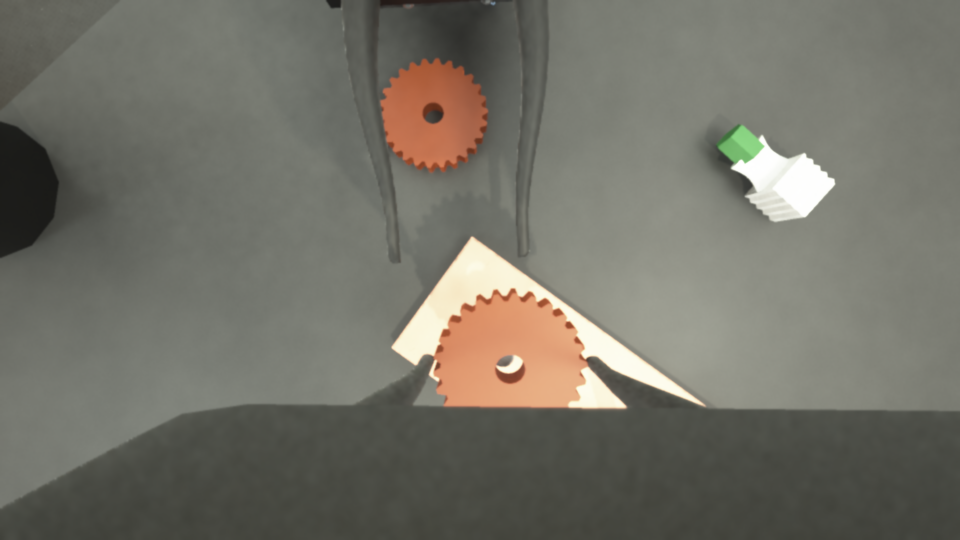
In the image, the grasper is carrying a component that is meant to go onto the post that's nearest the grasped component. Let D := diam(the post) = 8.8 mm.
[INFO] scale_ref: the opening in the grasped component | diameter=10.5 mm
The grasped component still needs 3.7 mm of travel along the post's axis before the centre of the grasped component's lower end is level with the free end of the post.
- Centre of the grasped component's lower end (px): (508, 359)
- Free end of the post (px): (503, 356)
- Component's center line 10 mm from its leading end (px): (510, 369)
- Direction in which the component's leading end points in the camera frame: [0.01, -0.14, 0.99]
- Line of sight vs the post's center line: 12 deg
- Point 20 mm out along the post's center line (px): (506, 368)
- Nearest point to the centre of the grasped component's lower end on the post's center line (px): (503, 358)
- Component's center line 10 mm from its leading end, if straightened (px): (510, 365)
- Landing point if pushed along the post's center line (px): (507, 357)
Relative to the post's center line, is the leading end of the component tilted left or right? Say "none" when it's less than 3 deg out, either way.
none
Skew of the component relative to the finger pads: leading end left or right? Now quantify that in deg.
Right, 1 deg
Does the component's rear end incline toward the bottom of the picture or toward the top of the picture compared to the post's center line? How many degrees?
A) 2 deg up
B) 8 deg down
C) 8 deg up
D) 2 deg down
B
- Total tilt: 8 deg
